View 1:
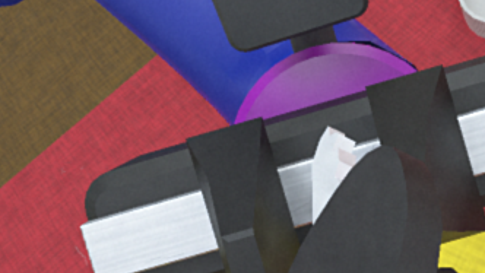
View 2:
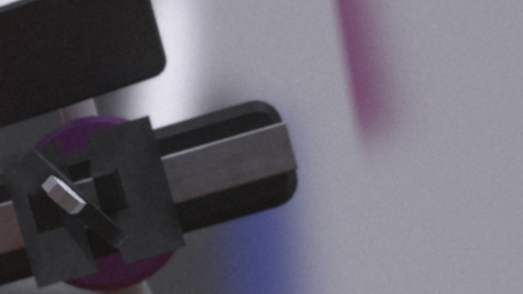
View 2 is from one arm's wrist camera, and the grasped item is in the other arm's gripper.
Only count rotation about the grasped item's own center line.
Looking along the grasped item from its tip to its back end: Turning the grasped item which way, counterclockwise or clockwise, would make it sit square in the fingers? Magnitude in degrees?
31 degrees clockwise

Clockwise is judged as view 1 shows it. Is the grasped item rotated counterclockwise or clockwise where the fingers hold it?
Clockwise

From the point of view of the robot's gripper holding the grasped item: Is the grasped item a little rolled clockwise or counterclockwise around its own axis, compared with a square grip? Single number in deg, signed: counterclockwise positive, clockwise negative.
-31
